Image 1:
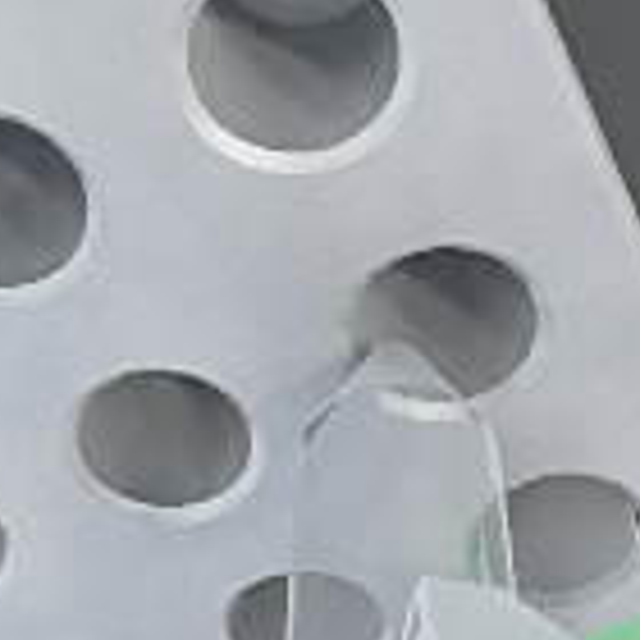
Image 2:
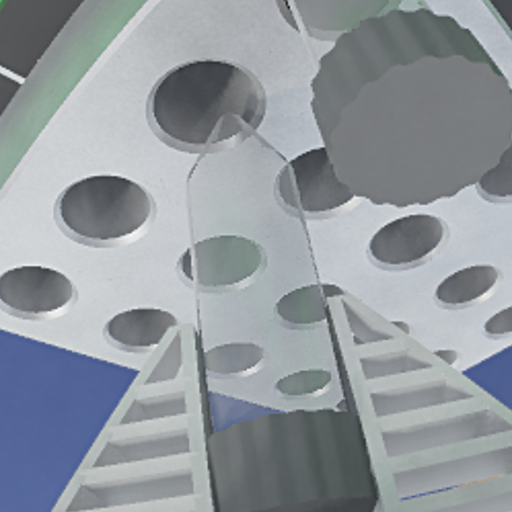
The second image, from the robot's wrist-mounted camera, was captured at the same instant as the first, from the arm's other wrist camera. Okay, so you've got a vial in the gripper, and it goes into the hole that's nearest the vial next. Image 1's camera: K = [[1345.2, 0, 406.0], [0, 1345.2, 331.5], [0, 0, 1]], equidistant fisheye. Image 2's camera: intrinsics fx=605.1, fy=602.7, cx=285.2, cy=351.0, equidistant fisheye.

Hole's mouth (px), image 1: (444, 336)
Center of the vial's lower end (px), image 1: (394, 359)
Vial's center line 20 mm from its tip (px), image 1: (398, 480)
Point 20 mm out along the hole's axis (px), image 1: (460, 459)
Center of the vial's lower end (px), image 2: (229, 123)
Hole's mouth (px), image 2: (206, 108)
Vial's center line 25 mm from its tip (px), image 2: (245, 215)
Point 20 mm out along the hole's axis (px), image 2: (216, 177)
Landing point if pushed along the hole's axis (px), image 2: (229, 122)
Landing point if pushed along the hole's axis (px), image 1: (394, 357)

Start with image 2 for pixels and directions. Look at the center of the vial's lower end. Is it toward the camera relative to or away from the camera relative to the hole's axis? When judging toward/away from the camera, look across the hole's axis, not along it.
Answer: Away

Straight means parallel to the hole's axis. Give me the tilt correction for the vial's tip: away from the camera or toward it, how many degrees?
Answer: Away from the camera, 2°

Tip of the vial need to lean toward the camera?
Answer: No

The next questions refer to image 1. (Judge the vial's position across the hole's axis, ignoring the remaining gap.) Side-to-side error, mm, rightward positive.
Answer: -5.5 mm
